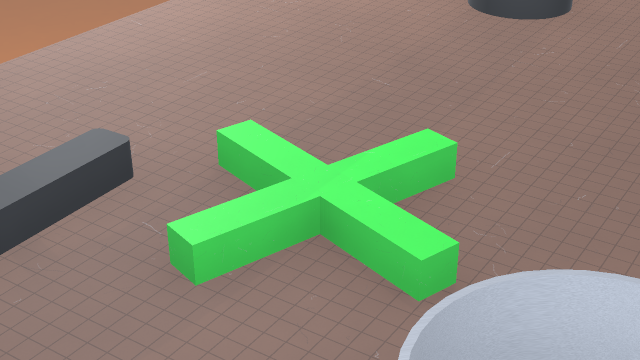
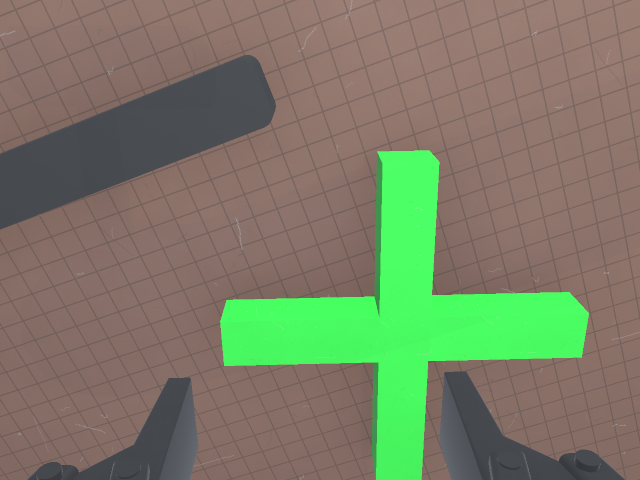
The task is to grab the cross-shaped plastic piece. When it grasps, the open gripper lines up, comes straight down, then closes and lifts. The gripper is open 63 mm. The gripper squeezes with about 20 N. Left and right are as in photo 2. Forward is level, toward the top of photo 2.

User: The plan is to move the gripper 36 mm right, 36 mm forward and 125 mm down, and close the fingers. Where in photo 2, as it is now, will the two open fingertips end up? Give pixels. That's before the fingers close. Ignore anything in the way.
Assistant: (324, 159) and (470, 156)

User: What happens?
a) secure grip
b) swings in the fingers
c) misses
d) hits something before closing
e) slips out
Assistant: a

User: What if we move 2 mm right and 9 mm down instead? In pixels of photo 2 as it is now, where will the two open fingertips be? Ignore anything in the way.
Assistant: (207, 391) and (441, 386)

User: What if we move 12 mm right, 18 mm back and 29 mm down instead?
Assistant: (256, 401) and (457, 396)
